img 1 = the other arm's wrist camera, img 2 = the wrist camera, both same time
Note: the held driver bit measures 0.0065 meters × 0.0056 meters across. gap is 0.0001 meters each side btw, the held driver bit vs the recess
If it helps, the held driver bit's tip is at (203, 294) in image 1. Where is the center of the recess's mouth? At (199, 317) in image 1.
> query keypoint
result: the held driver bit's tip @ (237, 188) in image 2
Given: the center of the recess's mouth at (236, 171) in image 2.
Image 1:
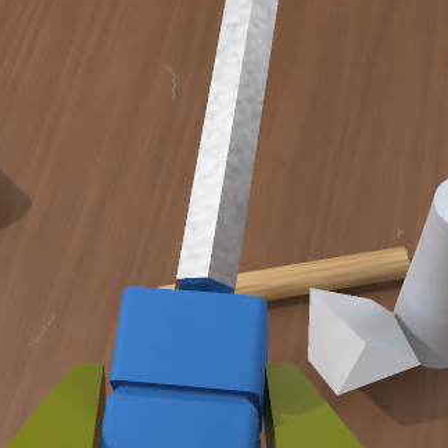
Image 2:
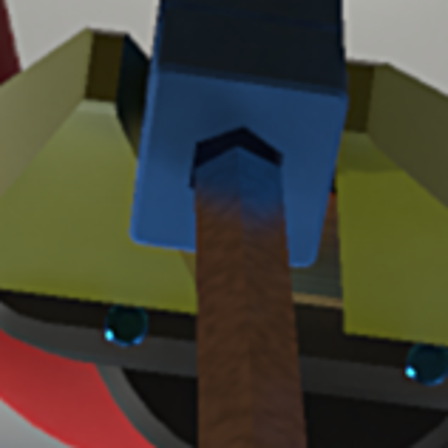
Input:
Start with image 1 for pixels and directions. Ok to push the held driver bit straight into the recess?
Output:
No. Tilt the held driver bit's tail end 2.5 degrees left, pivoting on its leading end. Roll it 9.1 degrees clockwise, as seen from its tail end. Then slide it straight in.
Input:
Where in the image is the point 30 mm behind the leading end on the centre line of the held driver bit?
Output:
(245, 41)
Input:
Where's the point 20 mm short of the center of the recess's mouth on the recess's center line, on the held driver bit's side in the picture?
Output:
(221, 133)
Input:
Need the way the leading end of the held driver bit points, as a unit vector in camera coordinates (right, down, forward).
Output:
[-0.16, 0.88, -0.45]
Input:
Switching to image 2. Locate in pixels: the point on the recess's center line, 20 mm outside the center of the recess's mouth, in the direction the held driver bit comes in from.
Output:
(229, 338)
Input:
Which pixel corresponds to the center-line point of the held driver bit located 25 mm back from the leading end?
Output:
(249, 402)
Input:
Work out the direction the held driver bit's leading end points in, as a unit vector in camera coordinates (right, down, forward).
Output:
[-0.03, -0.54, 0.84]
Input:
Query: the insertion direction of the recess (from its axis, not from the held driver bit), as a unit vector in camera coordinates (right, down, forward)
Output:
[0.02, -0.56, 0.83]
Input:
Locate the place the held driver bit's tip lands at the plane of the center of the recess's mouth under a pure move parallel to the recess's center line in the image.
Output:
(238, 170)
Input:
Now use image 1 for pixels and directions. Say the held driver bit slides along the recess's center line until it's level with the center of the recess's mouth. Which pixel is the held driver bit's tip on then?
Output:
(201, 317)
